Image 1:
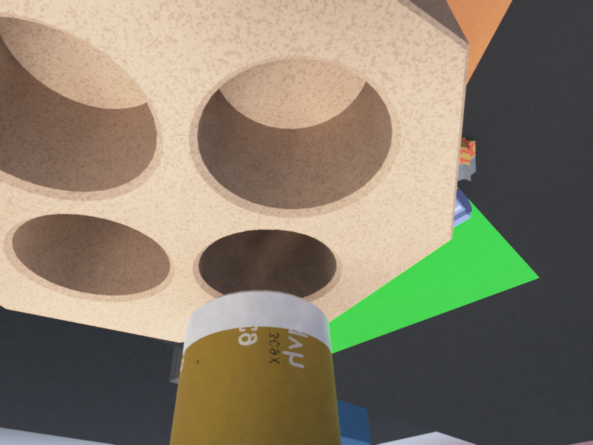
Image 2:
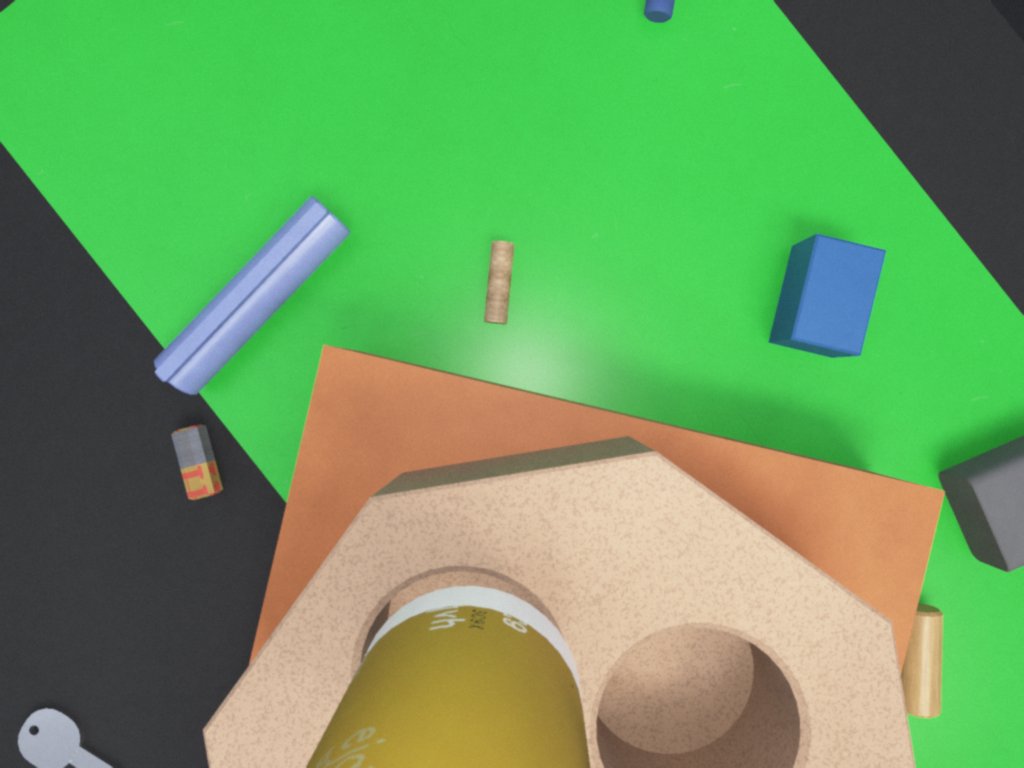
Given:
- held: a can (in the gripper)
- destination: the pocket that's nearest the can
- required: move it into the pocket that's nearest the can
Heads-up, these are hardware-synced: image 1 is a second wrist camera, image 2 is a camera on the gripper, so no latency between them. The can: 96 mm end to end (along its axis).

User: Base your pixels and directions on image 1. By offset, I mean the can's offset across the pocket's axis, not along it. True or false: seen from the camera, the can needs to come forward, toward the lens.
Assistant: True
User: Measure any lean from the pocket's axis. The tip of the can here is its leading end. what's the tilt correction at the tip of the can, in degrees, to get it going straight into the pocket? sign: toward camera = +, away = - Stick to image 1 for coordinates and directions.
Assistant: +3.7°
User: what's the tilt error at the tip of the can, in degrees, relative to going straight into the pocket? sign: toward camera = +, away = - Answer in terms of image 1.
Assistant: -3.7°
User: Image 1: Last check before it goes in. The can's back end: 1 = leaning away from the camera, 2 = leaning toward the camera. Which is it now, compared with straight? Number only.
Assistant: 2
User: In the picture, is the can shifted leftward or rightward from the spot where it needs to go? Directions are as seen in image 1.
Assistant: It's shifted leftward.
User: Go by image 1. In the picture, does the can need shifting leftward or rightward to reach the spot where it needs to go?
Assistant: It needs shifting rightward.
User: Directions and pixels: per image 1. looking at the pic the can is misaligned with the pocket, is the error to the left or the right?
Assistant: to the left
